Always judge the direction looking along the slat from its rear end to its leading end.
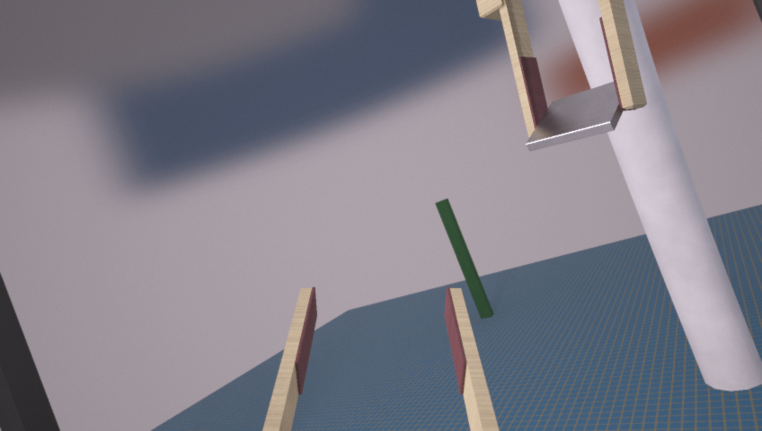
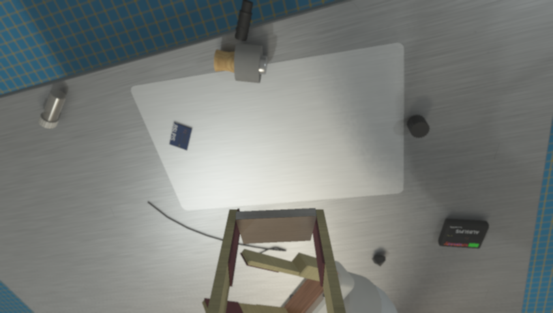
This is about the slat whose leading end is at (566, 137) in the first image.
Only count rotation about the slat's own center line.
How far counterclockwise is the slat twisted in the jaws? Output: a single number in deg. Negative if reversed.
2
